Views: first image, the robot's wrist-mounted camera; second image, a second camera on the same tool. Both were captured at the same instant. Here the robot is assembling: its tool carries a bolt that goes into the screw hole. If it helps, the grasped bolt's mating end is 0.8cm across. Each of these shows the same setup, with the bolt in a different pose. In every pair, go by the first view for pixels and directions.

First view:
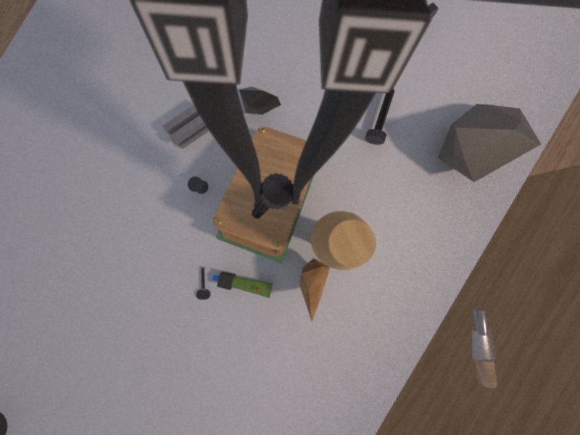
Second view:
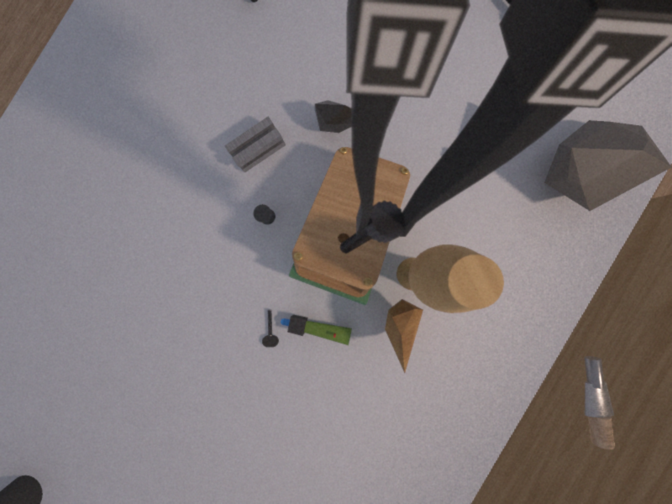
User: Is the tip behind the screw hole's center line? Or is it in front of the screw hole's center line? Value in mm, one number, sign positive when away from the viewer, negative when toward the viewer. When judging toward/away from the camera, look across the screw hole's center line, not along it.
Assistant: -11

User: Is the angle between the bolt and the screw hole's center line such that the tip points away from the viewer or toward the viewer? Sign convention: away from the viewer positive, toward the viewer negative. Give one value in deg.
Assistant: 7.1

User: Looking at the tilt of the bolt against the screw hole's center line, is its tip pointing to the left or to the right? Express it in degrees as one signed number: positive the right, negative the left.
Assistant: -16.1

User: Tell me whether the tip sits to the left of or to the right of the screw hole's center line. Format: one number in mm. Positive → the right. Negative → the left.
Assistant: -3
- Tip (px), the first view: (256, 213)
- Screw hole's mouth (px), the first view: (258, 205)
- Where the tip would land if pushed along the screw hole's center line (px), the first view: (257, 219)
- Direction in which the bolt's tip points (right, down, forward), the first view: [-0.34, 0.24, 0.91]

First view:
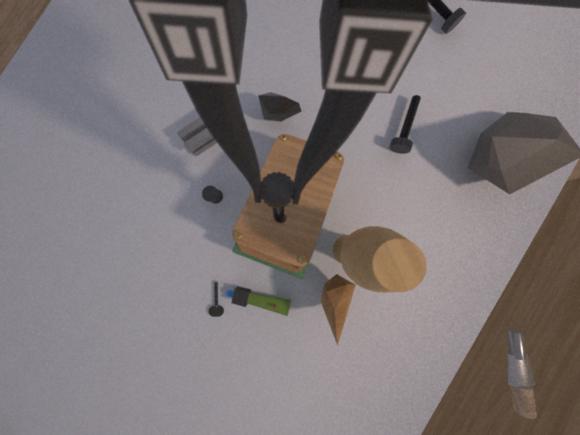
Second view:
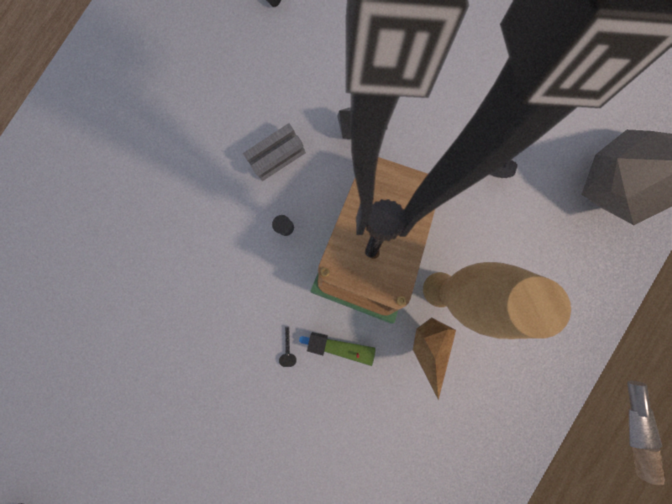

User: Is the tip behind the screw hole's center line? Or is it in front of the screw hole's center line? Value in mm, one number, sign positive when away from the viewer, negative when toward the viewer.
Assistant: 0

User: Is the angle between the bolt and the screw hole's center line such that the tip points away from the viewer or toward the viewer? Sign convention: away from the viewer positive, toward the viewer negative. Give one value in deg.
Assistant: 2.0

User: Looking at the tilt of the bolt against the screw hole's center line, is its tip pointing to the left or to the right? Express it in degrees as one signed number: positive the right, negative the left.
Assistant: 2.4

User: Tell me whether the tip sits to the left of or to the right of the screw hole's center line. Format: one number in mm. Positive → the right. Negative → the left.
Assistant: -2
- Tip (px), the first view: (279, 217)
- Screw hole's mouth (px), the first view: (281, 217)
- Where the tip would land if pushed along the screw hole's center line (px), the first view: (278, 217)
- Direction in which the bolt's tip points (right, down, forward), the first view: [-0.01, 0.31, 0.95]

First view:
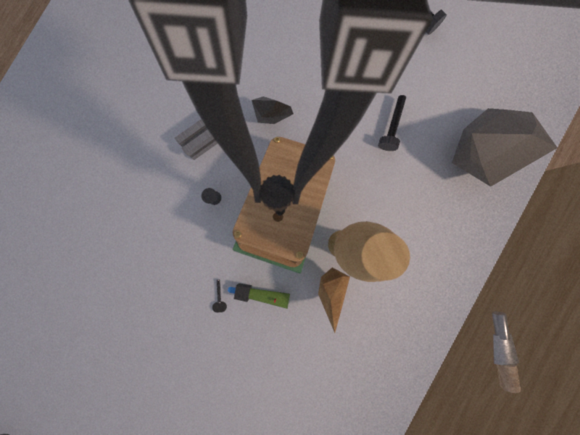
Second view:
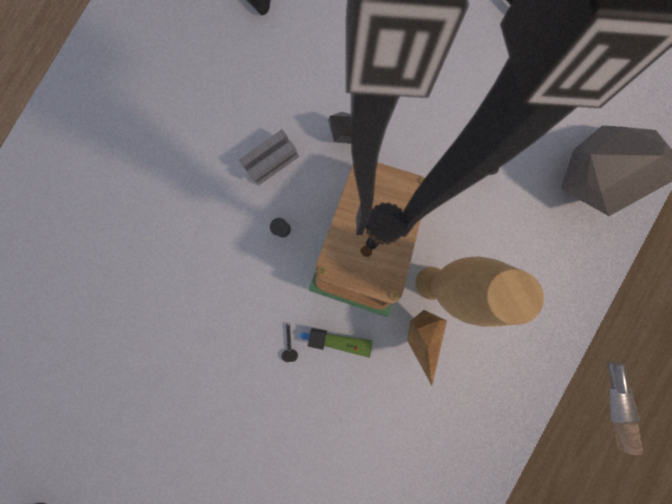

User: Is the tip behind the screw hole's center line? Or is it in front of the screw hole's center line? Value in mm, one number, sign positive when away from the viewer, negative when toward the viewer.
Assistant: 1

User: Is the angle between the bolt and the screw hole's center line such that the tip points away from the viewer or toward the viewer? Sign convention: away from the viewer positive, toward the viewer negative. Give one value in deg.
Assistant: 10.0

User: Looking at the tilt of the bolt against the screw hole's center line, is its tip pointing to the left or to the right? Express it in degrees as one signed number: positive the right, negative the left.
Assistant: 2.9

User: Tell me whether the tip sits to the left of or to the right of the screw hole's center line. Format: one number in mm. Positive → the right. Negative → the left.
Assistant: 1
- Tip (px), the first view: (280, 210)
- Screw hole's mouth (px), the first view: (277, 216)
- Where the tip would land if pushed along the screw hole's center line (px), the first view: (279, 215)
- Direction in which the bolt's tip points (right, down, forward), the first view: [0.01, 0.16, 0.99]

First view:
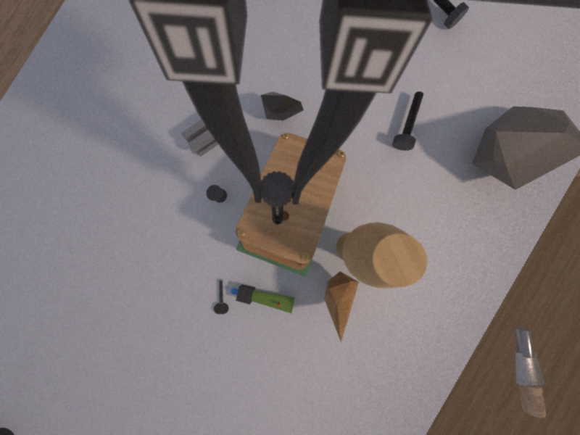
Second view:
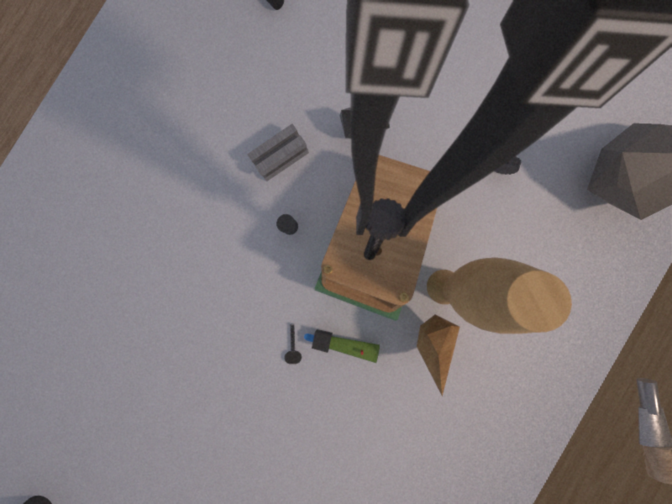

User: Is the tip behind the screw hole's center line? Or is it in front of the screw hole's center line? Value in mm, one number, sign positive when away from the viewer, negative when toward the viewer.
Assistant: -4

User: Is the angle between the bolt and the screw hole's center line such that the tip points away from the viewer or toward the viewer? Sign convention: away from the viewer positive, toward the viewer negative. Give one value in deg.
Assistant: -0.8

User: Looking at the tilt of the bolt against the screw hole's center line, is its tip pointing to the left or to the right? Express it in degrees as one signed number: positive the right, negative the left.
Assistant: -0.1

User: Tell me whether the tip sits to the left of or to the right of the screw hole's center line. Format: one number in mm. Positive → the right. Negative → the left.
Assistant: -5
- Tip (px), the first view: (277, 219)
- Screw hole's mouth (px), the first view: (283, 215)
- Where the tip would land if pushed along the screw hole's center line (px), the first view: (277, 220)
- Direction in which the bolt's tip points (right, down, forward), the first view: [-0.03, 0.35, 0.94]

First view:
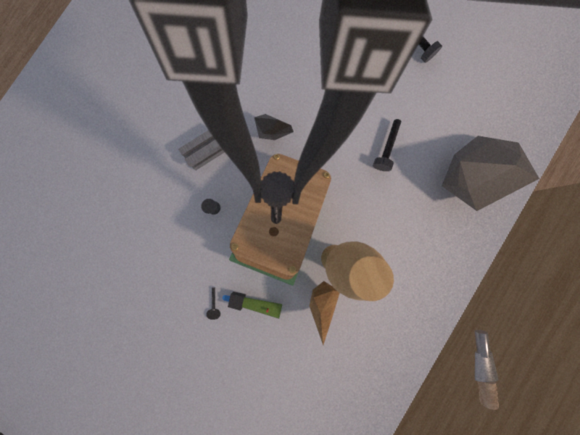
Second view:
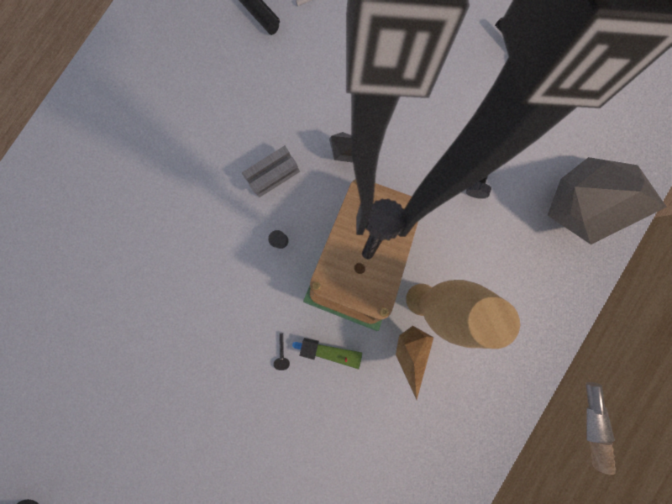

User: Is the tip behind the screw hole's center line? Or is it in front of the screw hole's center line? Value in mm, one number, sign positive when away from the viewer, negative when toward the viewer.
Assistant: 2

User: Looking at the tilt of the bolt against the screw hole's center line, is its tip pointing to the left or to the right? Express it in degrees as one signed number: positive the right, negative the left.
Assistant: 1.5

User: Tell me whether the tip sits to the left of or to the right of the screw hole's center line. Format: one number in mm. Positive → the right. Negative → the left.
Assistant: 1
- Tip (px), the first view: (276, 219)
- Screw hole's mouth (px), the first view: (273, 231)
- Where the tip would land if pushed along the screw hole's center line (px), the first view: (275, 228)
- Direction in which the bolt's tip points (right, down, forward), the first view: [-0.05, 0.34, 0.94]
